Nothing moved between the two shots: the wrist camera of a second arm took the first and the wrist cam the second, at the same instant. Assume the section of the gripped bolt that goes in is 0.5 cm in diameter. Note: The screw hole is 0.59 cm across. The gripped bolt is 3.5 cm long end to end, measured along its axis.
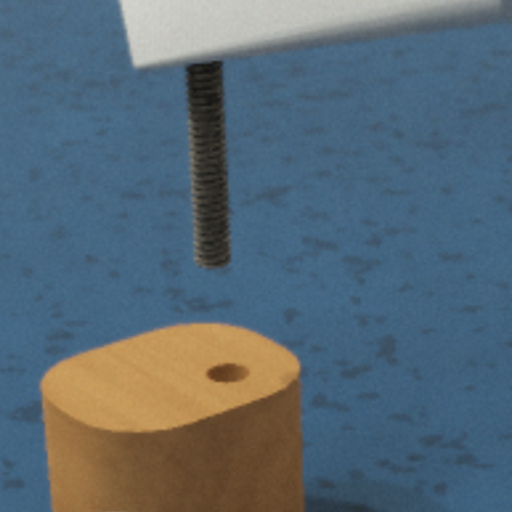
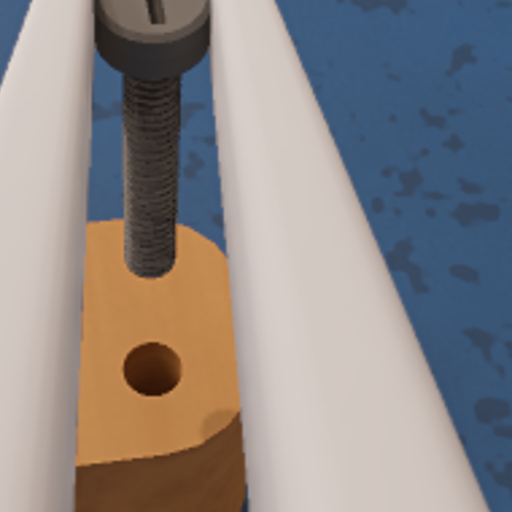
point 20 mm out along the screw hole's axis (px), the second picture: x=154, y=247
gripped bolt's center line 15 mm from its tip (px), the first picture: x=208, y=153
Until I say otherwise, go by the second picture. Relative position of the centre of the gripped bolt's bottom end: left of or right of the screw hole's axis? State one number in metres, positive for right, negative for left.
-0.0004
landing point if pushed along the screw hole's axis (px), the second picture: x=149, y=347
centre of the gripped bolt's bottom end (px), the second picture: x=150, y=257
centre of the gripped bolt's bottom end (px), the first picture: x=213, y=262
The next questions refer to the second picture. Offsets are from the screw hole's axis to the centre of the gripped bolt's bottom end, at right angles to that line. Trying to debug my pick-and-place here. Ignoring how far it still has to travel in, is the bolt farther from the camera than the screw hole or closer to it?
Farther
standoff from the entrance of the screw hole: 0.0151 m
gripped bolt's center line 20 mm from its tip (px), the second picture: x=151, y=119
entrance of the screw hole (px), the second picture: x=152, y=369
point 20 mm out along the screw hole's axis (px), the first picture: x=221, y=232
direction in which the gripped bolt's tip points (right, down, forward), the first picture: [0.02, 0.91, 0.42]
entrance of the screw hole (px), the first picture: x=228, y=373
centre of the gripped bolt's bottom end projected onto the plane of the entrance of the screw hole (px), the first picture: x=217, y=367
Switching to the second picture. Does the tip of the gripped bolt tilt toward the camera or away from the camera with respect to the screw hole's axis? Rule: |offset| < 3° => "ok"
ok
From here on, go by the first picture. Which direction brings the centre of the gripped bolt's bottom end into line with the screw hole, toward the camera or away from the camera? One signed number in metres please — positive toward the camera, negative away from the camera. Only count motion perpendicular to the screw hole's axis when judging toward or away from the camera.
0.0019
